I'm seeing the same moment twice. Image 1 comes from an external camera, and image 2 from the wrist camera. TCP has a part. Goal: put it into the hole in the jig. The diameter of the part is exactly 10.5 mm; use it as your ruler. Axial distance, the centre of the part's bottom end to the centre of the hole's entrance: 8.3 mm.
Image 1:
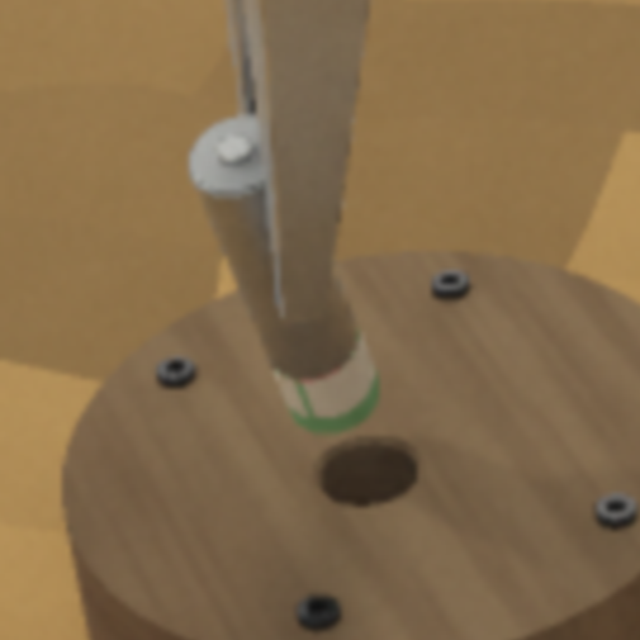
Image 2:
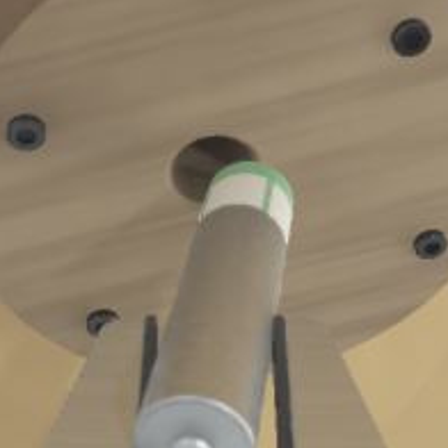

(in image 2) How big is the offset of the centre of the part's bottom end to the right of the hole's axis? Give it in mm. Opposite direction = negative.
3.8
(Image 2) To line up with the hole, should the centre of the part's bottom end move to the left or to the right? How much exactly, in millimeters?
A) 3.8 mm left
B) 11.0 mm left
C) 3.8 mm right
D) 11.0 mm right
A
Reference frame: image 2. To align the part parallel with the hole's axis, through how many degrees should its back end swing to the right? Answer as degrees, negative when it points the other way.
13.4
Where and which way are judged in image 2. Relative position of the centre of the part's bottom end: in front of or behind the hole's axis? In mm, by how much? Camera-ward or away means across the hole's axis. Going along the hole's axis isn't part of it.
1.5 mm in front
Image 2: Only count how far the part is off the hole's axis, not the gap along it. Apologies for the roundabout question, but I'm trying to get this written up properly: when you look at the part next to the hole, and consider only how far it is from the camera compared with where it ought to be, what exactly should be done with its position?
Move it farther from the camera
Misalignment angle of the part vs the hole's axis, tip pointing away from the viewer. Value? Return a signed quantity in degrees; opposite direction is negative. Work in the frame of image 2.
12.7
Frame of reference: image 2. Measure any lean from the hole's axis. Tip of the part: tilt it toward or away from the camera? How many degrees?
Toward, 12.7°
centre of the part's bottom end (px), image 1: (335, 397)
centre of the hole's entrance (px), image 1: (367, 470)
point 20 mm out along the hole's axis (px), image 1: (347, 326)
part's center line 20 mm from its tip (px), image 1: (292, 291)
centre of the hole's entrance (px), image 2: (213, 174)
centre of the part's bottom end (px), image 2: (250, 198)
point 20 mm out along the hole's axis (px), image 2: (236, 278)
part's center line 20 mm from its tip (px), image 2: (229, 289)
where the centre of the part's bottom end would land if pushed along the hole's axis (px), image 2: (240, 158)
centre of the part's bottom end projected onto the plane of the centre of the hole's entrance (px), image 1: (343, 455)
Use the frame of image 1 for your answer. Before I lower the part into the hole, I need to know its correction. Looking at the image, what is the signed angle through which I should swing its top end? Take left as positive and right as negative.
-8.3°
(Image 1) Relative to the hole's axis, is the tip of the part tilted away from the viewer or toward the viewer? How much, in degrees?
16.4 degrees away
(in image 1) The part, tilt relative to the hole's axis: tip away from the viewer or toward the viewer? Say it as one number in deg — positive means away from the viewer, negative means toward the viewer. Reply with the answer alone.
16.4
